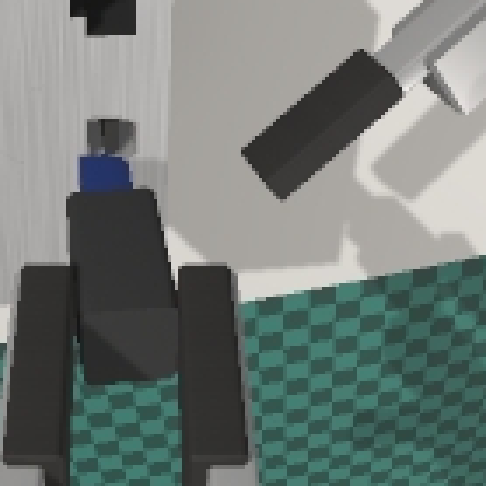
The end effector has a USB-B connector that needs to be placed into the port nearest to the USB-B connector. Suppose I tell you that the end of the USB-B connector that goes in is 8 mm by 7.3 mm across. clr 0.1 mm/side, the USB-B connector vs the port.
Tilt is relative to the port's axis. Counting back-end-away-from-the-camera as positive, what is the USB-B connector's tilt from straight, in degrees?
-3 degrees
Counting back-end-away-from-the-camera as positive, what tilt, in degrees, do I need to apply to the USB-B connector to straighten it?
3 degrees
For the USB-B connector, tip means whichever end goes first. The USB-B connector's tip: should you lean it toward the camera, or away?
toward
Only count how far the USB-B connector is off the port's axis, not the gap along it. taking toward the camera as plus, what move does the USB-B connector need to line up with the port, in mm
-1.6 mm
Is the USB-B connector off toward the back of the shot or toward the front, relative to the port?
Toward the front
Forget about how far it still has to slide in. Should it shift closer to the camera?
No
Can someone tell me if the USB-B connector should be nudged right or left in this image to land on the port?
It should be nudged right.
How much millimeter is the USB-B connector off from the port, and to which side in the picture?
2.1 mm to the left
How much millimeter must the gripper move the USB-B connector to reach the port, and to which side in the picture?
2.1 mm to the right
